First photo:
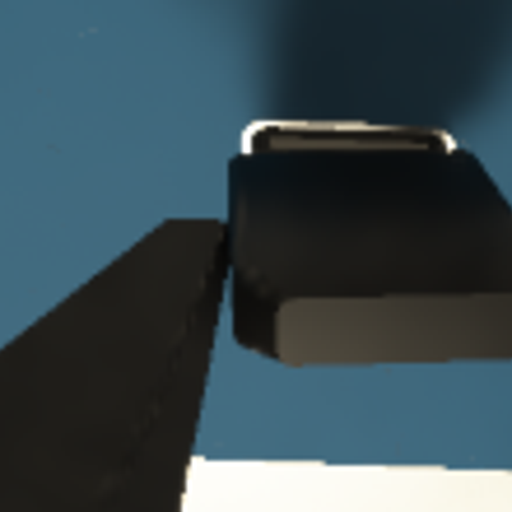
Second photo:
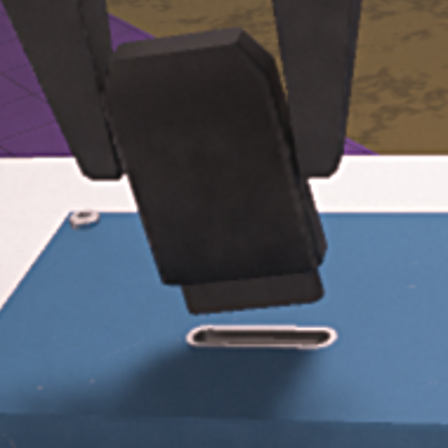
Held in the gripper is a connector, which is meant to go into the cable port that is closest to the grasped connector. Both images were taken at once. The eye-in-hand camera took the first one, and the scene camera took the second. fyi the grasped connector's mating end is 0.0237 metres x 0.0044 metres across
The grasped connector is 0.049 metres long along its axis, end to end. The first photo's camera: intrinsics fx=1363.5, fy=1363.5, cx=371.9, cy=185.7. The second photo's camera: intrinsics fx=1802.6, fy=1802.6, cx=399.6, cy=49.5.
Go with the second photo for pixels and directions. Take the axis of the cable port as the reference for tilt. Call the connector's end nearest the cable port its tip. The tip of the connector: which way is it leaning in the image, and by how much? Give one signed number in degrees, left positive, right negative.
-7.7°
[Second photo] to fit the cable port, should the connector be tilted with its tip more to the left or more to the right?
left
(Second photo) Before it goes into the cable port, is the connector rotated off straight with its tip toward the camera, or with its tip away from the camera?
It's rotated with its tip away from the camera.
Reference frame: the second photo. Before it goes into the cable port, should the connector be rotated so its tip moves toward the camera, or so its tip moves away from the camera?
It should be rotated so its tip moves toward the camera.
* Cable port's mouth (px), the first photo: (348, 147)
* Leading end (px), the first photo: (347, 167)
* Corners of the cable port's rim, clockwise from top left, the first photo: (250, 125), (447, 133), (445, 170), (250, 162)
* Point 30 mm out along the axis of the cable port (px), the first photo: (342, 249)
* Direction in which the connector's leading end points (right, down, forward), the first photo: [-0.11, -0.29, 0.95]
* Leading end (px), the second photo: (256, 302)
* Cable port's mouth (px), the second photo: (261, 336)
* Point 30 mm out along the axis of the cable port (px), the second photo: (238, 175)
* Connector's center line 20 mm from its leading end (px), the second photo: (224, 200)
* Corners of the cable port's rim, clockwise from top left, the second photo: (197, 328), (332, 330), (327, 345), (189, 343)
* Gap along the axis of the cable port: 6.5 mm
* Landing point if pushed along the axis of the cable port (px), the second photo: (261, 336)
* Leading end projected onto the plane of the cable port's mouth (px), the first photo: (348, 148)
